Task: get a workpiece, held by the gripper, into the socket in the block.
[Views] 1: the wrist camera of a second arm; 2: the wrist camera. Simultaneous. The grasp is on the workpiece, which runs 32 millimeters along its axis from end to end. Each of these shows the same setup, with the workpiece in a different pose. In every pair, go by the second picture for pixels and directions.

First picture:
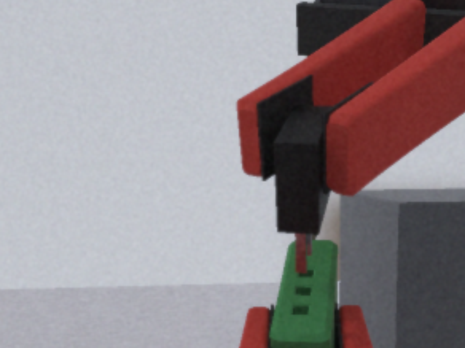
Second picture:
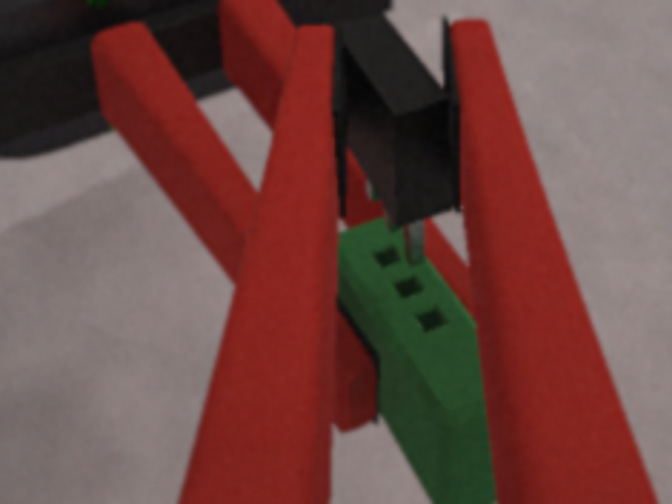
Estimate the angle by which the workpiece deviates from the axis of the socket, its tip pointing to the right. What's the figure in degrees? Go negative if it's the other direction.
-0.1
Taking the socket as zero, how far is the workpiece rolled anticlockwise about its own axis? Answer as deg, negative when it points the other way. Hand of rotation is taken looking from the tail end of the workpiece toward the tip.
-3.4
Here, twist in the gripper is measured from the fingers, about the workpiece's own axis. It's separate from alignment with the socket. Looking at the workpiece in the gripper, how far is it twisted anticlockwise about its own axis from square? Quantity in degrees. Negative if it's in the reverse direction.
20.9
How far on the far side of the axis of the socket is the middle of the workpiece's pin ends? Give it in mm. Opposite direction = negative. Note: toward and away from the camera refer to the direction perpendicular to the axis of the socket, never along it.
0.8
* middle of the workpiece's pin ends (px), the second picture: (394, 226)
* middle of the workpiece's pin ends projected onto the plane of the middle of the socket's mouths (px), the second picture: (397, 282)
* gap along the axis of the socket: 11.7 mm

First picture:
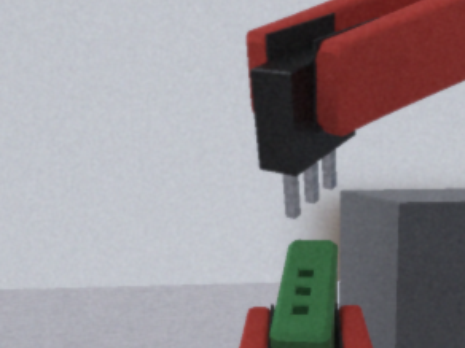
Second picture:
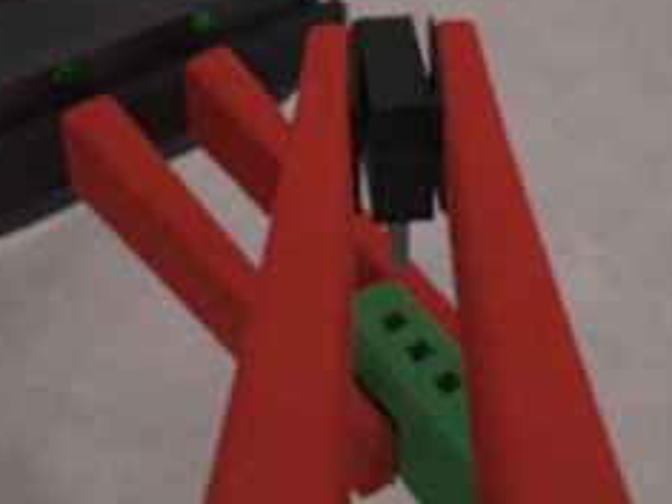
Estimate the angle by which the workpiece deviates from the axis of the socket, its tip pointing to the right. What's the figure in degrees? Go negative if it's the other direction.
-1.4
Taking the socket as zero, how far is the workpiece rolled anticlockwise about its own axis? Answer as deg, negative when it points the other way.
-26.3
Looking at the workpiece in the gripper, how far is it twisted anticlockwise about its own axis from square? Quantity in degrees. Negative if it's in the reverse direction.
5.2
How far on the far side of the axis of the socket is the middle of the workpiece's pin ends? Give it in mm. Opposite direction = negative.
0.0
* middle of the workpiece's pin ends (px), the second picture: (394, 230)
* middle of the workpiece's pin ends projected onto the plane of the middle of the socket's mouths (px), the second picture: (399, 350)
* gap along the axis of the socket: 25.7 mm

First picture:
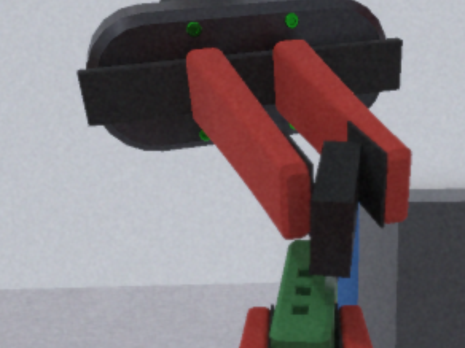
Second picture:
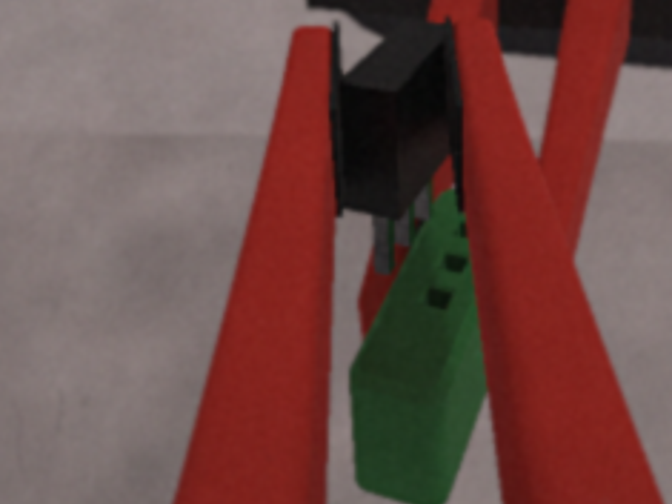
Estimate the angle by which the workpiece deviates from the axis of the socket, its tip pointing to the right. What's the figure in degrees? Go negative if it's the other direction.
0.0
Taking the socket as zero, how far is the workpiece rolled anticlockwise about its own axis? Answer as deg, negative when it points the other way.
-2.8
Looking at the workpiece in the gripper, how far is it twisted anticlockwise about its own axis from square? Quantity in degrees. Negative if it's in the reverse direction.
-24.0
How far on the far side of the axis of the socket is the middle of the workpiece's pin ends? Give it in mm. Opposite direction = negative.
1.5
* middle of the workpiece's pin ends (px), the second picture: (405, 241)
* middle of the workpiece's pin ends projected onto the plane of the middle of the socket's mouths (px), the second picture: (405, 254)
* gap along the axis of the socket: 2.6 mm

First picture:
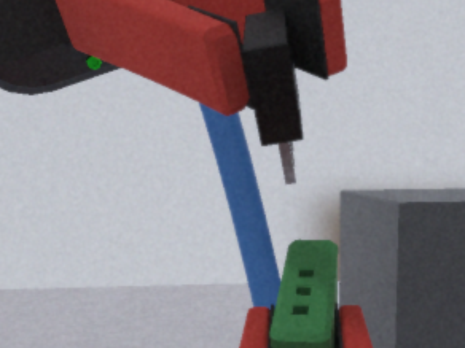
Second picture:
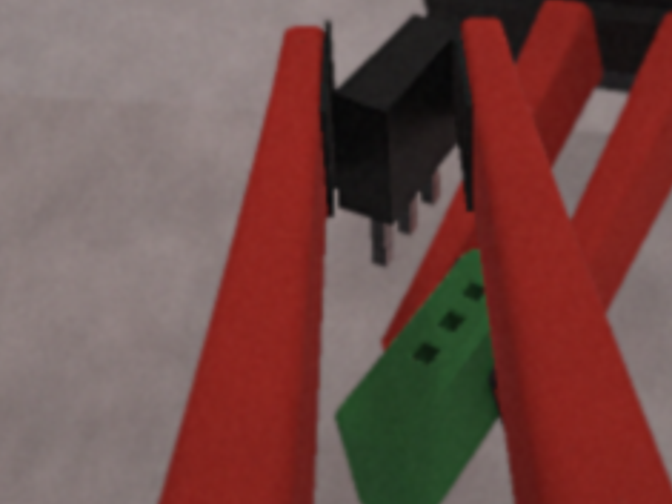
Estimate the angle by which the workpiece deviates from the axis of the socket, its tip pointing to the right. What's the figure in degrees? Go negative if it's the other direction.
-8.2
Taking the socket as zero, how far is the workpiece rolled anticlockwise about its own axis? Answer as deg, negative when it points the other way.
7.2
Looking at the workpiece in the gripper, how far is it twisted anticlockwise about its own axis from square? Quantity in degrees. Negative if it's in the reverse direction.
-29.7
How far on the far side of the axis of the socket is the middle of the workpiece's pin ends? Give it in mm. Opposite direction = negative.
-9.0
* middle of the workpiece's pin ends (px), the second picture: (407, 229)
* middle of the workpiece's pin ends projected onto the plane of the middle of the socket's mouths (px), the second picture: (437, 363)
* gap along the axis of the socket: 29.6 mm
